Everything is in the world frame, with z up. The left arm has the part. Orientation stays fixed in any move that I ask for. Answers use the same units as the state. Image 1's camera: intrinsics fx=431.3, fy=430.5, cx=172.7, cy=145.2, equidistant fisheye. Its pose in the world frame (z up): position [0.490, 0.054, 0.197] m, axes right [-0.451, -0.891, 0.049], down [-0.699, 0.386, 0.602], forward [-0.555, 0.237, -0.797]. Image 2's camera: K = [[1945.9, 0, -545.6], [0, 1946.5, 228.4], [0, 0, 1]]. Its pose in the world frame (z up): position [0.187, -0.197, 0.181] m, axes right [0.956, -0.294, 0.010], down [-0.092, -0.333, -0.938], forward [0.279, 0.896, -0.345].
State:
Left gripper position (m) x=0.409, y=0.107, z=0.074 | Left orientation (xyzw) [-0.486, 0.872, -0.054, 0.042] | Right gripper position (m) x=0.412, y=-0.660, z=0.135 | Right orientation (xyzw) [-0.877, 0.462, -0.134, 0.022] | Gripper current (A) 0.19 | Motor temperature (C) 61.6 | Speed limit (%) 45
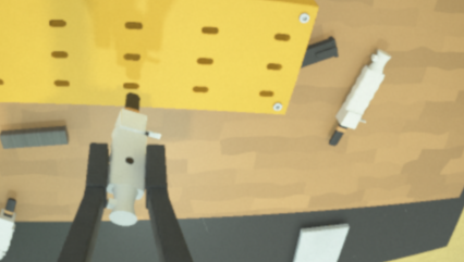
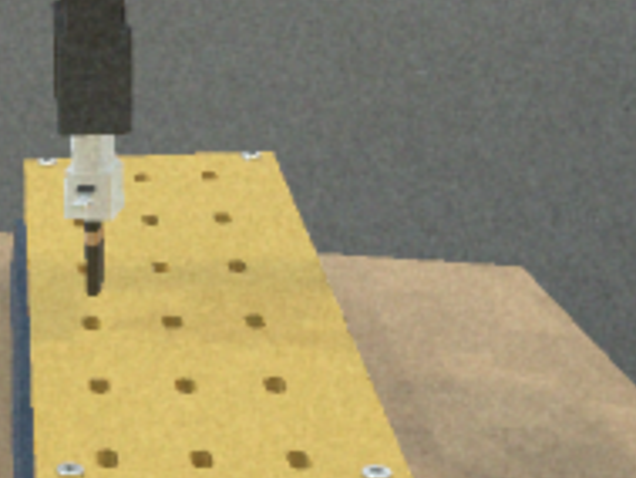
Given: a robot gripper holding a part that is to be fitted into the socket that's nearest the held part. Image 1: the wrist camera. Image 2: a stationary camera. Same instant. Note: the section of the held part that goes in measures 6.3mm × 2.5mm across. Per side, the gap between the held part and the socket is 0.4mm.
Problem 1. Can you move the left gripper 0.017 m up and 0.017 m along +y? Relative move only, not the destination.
x=0.000, y=0.017, z=0.017
